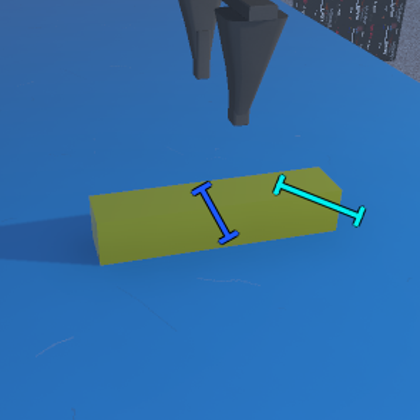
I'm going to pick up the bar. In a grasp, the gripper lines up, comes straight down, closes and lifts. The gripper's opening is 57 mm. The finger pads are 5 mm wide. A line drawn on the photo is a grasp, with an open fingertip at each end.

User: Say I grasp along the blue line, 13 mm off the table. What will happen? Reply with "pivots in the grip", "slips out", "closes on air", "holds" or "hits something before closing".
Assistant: holds
